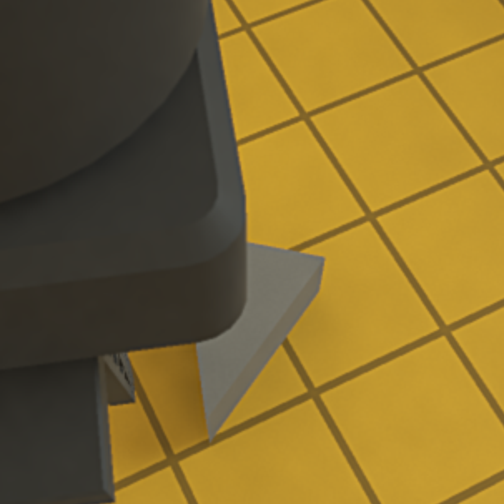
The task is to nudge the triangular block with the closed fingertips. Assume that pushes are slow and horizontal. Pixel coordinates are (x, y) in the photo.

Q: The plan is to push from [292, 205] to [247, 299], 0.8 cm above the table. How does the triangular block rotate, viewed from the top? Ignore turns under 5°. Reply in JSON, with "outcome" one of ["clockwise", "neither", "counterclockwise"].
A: {"outcome": "neither"}
